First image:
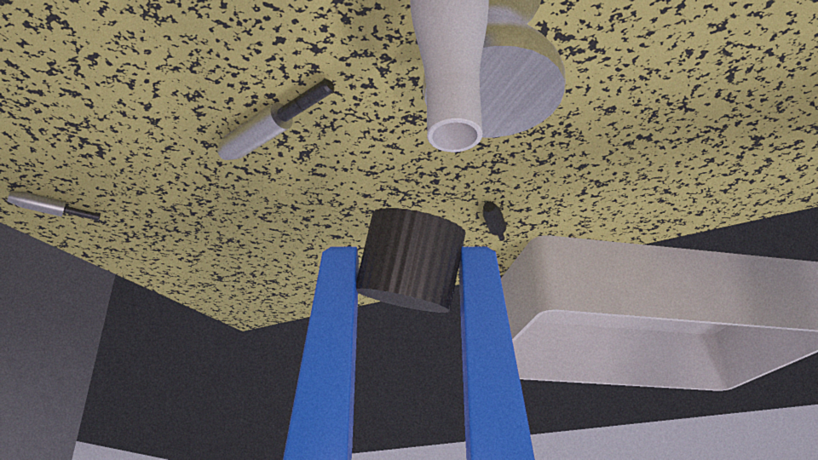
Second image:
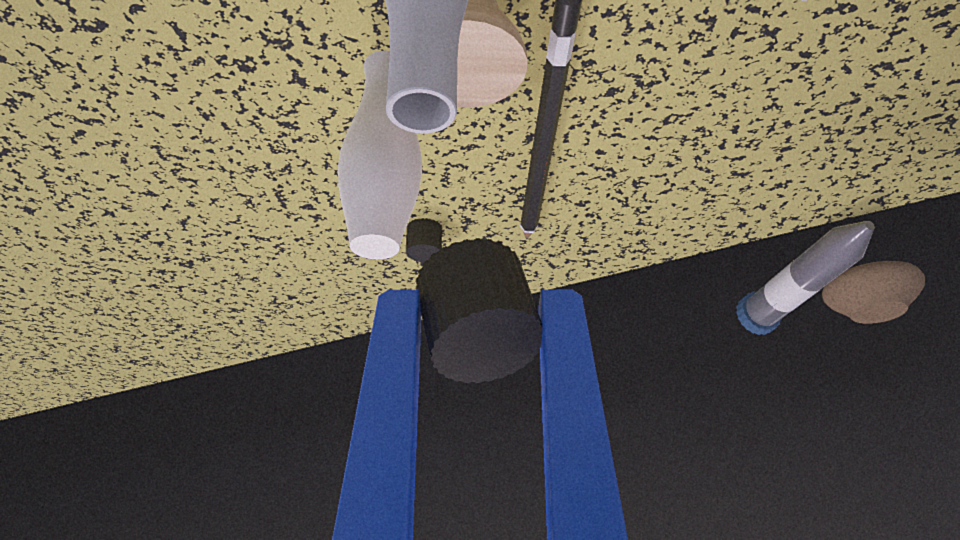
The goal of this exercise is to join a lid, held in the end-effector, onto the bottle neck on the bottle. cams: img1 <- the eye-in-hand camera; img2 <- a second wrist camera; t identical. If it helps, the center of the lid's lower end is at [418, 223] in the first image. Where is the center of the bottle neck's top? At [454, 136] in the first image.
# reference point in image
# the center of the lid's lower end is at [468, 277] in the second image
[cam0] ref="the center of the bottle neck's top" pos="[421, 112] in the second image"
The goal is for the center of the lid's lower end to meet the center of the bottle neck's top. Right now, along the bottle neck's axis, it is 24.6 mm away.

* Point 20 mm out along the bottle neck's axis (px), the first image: [458, 224]
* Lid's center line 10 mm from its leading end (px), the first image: [406, 280]
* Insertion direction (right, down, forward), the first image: [0.00, -0.88, 0.48]
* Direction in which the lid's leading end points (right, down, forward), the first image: [0.21, -0.95, 0.23]
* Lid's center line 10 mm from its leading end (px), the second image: [483, 328]
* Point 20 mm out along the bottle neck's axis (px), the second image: [416, 221]
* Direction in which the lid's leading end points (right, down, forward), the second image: [-0.21, -0.71, 0.67]
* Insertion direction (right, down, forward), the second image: [0.00, -0.88, 0.47]
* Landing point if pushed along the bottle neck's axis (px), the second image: [469, 145]
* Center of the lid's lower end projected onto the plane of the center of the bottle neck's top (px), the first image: [418, 109]

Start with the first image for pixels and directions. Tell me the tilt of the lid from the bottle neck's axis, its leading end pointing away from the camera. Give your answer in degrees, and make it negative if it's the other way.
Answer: -15

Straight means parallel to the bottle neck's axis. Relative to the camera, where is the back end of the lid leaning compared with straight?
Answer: Away from the camera

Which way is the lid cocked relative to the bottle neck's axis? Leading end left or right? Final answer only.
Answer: Right

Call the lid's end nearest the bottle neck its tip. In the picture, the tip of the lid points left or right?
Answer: right

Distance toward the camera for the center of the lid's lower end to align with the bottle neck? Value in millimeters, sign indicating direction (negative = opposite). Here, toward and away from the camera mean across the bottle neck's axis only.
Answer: -8.9

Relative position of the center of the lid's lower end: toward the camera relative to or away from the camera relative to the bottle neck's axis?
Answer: Toward

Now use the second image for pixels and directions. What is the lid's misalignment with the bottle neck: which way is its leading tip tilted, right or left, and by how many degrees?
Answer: Left, 11 degrees

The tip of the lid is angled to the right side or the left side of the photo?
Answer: It is angled to the left side.
